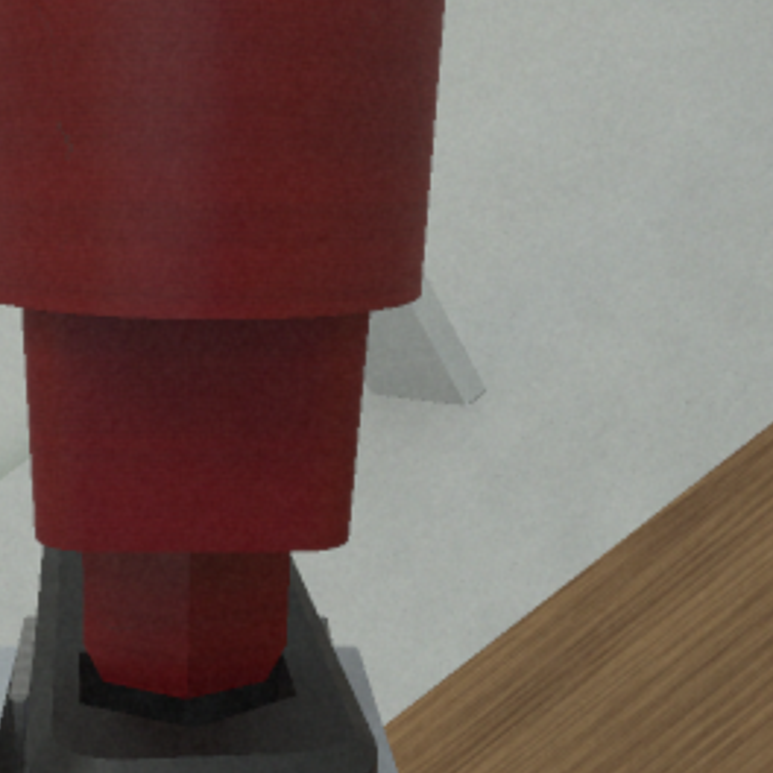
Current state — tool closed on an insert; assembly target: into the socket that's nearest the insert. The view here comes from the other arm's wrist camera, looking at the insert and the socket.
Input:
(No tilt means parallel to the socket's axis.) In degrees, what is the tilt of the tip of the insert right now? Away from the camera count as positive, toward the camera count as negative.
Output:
-2.9°

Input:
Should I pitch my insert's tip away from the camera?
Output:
Yes.
